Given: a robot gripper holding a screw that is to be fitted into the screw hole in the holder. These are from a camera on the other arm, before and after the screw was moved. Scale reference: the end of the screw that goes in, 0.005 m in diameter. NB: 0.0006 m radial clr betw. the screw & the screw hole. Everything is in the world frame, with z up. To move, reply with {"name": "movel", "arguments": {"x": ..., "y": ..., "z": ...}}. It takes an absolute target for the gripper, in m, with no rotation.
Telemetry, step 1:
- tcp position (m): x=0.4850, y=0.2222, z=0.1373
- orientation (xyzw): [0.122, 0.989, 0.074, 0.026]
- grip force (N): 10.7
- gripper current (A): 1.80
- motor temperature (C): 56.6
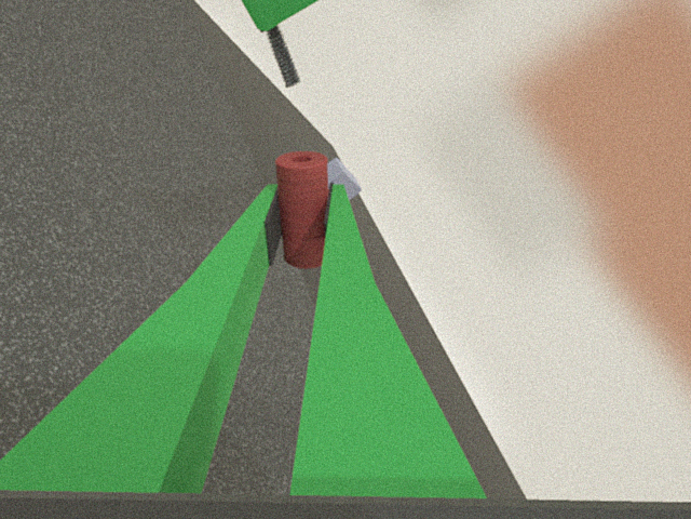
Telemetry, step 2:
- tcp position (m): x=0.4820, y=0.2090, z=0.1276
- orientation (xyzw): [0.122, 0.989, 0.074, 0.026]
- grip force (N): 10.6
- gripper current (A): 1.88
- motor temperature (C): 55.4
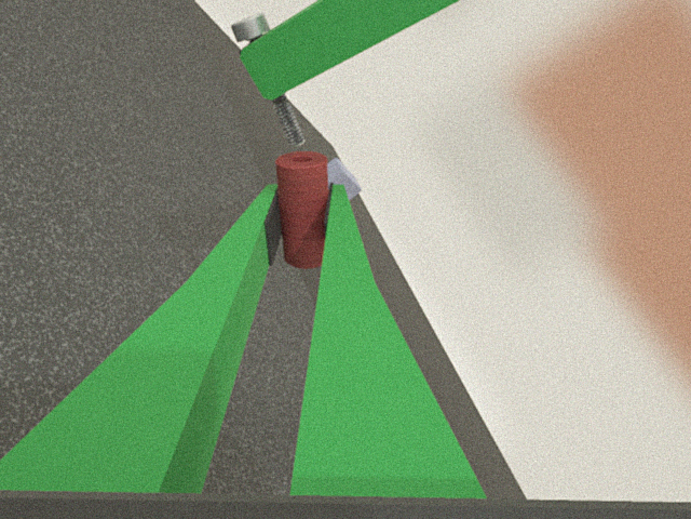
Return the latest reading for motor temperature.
55.4 C
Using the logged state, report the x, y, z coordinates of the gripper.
x=0.4820, y=0.2090, z=0.1276
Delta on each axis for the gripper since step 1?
x=-0.0030, y=-0.0132, z=-0.0097
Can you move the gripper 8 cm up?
{"name": "movel", "arguments": {"x": 0.4820, "y": 0.2090, "z": 0.2076}}
